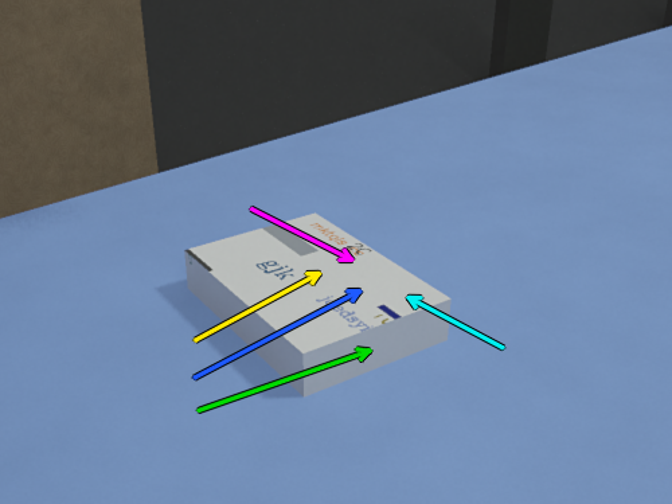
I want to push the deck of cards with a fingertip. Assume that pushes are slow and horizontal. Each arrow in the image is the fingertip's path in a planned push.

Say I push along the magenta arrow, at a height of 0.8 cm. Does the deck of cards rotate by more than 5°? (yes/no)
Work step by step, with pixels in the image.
The push goes from (251, 209) to (351, 259).
In the image, it goes mostly right.
The center of mass is at (310, 293).
The push's line passes above the center of mass.
Pushing right, above the center of mass, turns it clockwise.
Answer: yes
